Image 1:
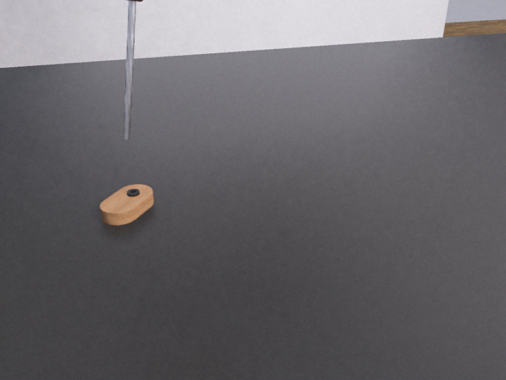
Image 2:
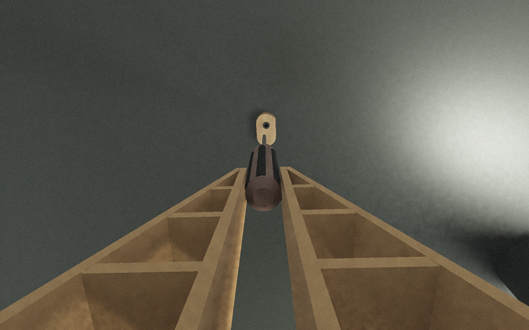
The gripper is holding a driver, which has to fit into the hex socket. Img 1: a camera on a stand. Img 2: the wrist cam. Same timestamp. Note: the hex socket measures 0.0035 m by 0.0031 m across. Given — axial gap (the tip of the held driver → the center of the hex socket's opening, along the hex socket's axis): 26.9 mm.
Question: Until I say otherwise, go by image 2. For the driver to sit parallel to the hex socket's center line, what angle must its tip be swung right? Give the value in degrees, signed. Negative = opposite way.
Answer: +2
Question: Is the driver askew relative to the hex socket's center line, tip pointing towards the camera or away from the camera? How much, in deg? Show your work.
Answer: If it were straight, the driver would be seen about 20° from end-on
It's seen about 10° from end-on
Its tail end leans 20 - 10 = 10° towards the camera, so its tip points away from the camera
Answer: 10° away
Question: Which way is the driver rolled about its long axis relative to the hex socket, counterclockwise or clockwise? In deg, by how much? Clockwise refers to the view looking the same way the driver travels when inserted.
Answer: Can't tell exactly from this view: somewhere between 29° clockwise and 19° counterclockwise. I'd look again from closer, or from another side.
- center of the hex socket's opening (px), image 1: (133, 191)
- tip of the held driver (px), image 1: (126, 139)
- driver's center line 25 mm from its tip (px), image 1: (128, 84)
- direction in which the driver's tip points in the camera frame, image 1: [-0.13, 0.93, 0.35]
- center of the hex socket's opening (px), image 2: (266, 125)
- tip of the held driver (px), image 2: (264, 136)
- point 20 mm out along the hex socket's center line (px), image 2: (264, 133)
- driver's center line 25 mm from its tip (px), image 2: (264, 142)
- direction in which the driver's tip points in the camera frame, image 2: [0.00, -0.28, 0.96]
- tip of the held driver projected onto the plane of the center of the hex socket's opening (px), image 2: (266, 125)
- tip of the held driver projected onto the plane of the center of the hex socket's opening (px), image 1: (133, 191)
